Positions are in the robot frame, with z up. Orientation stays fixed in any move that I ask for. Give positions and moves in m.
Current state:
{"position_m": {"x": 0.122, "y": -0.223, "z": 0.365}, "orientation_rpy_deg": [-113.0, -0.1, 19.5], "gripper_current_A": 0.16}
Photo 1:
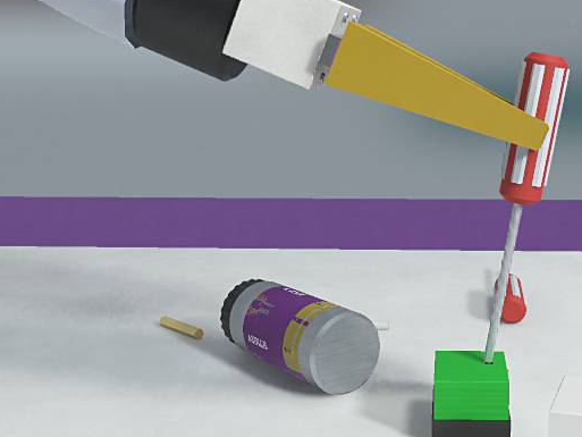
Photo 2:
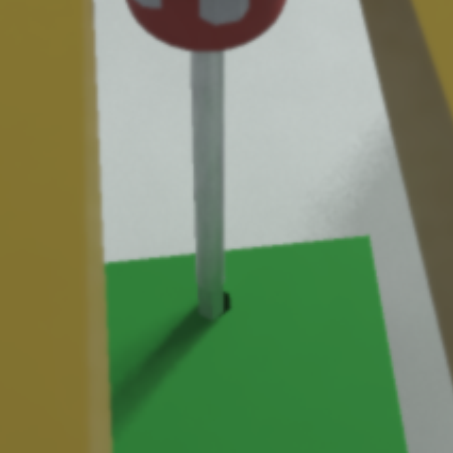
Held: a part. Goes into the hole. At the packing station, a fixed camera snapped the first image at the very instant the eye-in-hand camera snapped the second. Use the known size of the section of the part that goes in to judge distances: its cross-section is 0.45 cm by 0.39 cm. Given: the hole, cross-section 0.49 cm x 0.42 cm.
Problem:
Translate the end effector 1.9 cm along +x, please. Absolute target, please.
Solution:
{"x": 0.141, "y": -0.223, "z": 0.365}
